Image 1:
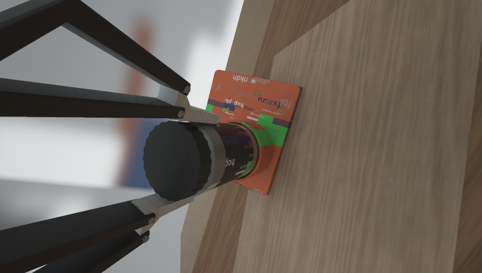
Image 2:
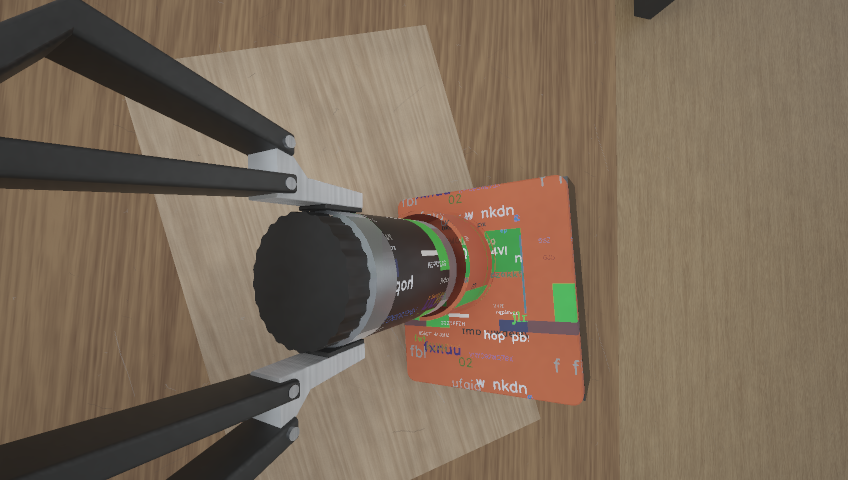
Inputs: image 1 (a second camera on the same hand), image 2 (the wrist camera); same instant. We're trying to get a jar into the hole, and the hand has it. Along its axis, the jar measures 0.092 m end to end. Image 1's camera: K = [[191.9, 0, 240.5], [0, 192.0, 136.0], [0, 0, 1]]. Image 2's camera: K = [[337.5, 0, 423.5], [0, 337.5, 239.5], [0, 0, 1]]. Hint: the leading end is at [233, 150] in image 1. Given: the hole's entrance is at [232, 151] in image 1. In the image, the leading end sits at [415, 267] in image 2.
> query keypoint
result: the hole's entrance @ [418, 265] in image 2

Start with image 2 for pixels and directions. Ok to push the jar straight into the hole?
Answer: Yes. It's lined up and straight, so guide it straight in.
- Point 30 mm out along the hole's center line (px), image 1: [217, 153]
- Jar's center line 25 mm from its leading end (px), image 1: [221, 152]
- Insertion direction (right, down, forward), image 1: [0.47, -0.02, 0.88]
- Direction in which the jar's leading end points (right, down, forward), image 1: [0.47, -0.02, 0.88]
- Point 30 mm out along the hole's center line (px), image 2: [391, 268]
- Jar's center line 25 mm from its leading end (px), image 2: [392, 270]
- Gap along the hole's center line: 1 mm
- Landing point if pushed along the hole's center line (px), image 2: [415, 267]
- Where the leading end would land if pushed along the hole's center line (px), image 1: [234, 150]
